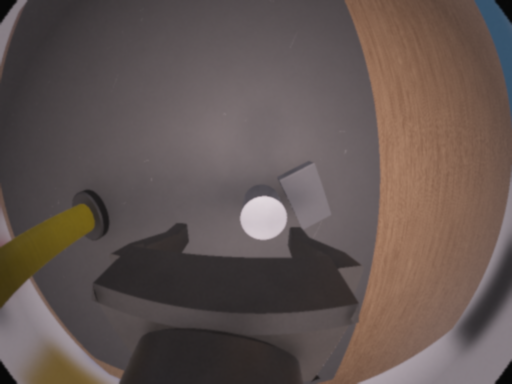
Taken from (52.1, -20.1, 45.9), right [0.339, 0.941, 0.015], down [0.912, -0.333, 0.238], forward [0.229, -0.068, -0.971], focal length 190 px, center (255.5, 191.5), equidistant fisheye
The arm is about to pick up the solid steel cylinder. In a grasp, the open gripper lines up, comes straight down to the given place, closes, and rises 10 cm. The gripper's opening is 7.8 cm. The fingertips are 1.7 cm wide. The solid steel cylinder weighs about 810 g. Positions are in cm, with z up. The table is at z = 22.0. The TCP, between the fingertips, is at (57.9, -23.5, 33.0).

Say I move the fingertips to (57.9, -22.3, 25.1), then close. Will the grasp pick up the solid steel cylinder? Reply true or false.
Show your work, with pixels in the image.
Open fingertips: (218, 200) and (286, 202)
Their height above the table: 3.1 cm
Way in: clear.
The fingers overlap it by 2.9 cm from their tips.
Width at the pads: 4.6 cm
Once gripped, the pads press on it about 10° from head-on.
Weight: about 810 g
Center of mass: (262, 209), 1.0 cm horizontally from the middle of where it's gripped
The pads can hold that.
Answer: true

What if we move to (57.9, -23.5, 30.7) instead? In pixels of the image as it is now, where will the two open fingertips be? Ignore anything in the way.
(195, 222) and (284, 225)

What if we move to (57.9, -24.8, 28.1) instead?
(191, 216) and (267, 219)
